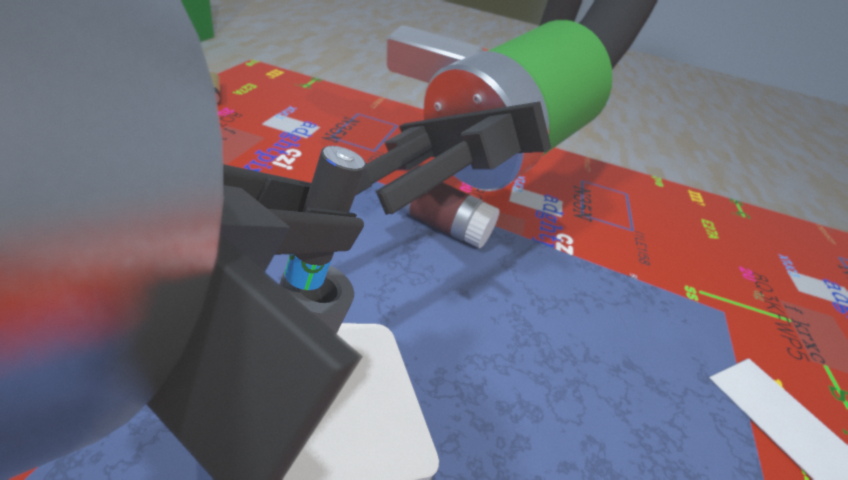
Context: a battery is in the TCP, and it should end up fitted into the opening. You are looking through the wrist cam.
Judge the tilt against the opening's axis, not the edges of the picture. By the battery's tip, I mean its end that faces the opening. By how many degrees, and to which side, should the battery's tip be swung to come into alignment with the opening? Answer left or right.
2 degrees, left
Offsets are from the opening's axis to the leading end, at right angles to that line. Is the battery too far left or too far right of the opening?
left
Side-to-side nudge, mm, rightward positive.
6.3 mm
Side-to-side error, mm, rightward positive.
-6.3 mm
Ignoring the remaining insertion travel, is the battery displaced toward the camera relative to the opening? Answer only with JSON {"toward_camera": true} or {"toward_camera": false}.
{"toward_camera": true}
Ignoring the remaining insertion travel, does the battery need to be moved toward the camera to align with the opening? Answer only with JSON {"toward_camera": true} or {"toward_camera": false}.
{"toward_camera": false}
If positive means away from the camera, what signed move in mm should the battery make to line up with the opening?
+4.2 mm
